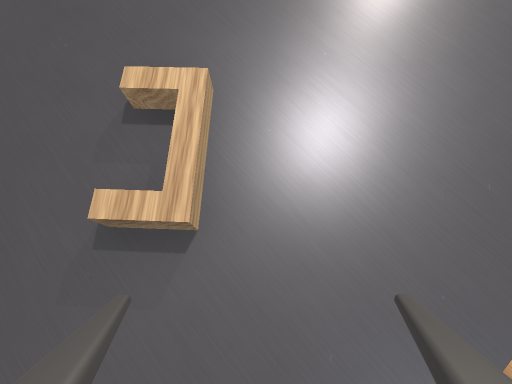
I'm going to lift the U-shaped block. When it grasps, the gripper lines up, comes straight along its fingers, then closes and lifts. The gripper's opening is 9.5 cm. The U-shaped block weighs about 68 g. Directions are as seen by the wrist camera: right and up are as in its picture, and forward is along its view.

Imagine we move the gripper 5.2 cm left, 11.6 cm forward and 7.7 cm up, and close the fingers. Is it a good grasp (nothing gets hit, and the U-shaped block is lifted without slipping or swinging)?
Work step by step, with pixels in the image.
Open fingertips: (131, 142) and (253, 140)
Their height above the table: 0.8 cm
Way in: clear.
The fingers overlap it by 2.8 cm from their tips.
Width at the pads: 2.0 cm
Once gripped, the pads press on it head-on.
Weight: about 68 g
Center of mass: (171, 145)
The pads can hold that.
Answer: Yes.

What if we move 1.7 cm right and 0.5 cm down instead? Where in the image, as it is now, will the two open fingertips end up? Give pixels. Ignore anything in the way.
(177, 311) and (441, 310)

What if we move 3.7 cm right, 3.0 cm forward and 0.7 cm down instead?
(237, 289) and (441, 289)

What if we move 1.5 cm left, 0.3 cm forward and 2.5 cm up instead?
(94, 227) and (349, 225)

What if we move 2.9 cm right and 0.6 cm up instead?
(210, 282) and (475, 281)

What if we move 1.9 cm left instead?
(77, 298) and (340, 297)

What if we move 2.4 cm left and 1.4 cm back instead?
(35, 315) and (340, 314)
